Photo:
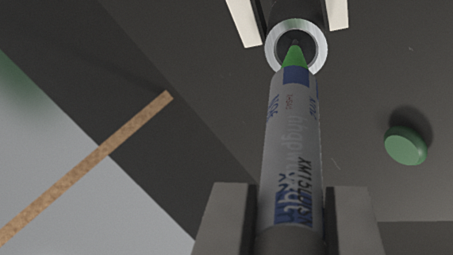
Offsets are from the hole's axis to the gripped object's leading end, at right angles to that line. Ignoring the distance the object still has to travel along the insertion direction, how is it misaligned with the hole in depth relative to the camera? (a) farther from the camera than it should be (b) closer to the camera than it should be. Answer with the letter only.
b
